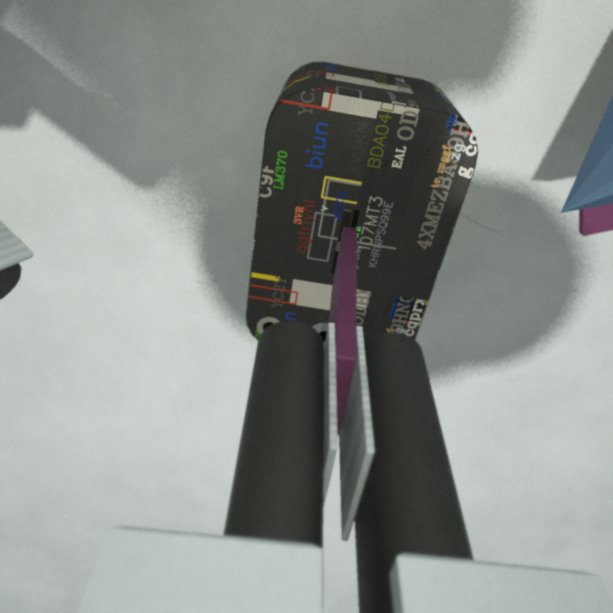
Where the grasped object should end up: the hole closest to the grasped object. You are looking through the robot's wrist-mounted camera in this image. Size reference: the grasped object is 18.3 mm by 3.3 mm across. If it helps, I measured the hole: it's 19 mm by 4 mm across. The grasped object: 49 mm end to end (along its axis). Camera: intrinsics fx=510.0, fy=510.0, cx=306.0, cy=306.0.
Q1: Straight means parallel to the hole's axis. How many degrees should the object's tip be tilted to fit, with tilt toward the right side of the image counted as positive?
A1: -2°
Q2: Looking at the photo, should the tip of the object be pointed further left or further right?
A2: It should be pointed further left.
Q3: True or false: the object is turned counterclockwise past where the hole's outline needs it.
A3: True
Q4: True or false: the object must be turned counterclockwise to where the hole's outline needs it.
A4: False
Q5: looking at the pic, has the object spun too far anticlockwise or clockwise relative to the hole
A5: anticlockwise
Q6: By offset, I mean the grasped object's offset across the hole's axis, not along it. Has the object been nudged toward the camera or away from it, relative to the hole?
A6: Away from it
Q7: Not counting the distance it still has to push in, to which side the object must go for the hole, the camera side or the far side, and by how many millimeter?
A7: To the camera side, 1.1 mm.
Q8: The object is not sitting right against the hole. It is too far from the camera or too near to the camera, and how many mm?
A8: Too far from the camera, by 1.1 mm.
